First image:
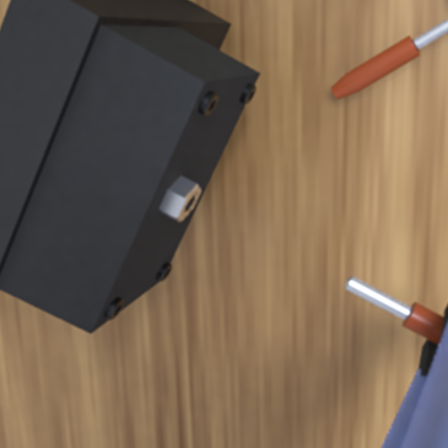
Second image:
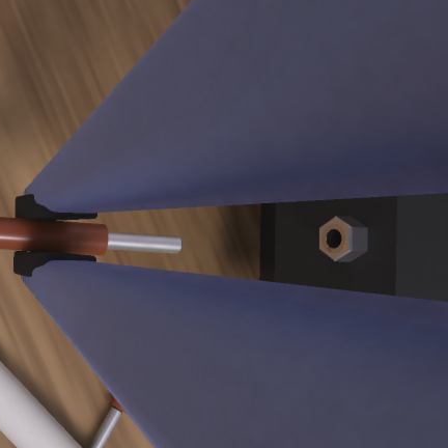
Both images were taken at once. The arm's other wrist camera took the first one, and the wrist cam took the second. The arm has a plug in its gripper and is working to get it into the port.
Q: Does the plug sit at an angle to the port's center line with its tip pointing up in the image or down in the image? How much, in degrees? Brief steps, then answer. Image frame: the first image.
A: Tip at (347, 281)
20 mm back along its center line: (415, 317)
If it were straight, that would be at (416, 317)
The difference has a component of 0.2 px down in the image
At about 3.95 px/mm, that's 0.2 / 3.95 = 0.1 mm
Its tail end leans asin(0.1 / 20) = 0° that way
So: 0 deg
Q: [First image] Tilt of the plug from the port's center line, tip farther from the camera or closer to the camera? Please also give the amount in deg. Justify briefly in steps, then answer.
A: If it were straight, the plug would be seen about 90° from end-on
It's seen about 95° from end-on
Its tail end leans 95 - 90 = 5° farther from the camera, so its tip points closer to the camera
So: 5 deg closer
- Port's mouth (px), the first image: (189, 203)
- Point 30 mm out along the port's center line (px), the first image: (298, 260)
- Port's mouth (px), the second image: (333, 238)
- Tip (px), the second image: (179, 245)
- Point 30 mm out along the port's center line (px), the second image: (223, 235)
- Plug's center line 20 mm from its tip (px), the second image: (93, 239)
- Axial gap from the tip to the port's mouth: 43.3 mm
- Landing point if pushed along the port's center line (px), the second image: (344, 249)
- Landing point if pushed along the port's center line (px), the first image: (188, 198)
